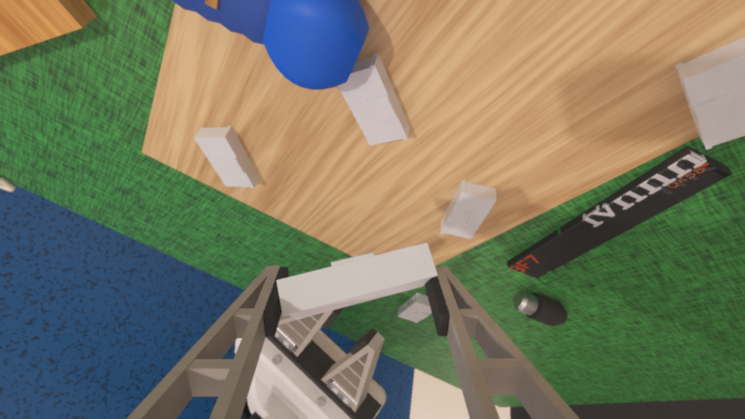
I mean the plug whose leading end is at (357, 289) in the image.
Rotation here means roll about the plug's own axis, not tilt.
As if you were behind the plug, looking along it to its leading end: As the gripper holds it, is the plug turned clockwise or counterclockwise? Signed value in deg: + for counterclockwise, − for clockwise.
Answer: 15

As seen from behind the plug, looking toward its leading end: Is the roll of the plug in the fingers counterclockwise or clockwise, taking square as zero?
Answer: counterclockwise

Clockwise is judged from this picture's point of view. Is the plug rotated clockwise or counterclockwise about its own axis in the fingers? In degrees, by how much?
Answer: counterclockwise, 15 deg
